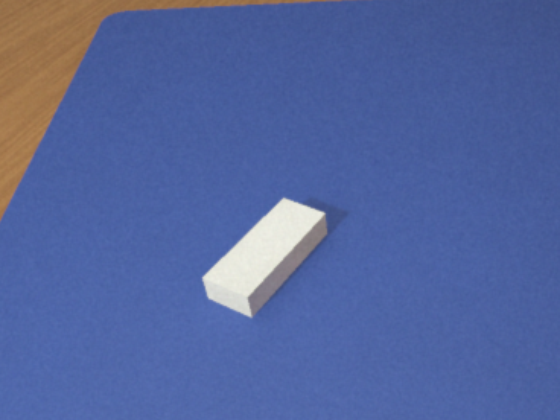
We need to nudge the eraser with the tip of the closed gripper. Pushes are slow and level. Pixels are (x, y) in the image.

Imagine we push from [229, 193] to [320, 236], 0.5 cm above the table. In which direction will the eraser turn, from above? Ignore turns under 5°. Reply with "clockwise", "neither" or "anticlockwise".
clockwise

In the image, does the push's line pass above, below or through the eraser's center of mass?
Above it

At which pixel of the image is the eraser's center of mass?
[268, 254]

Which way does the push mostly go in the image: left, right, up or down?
right
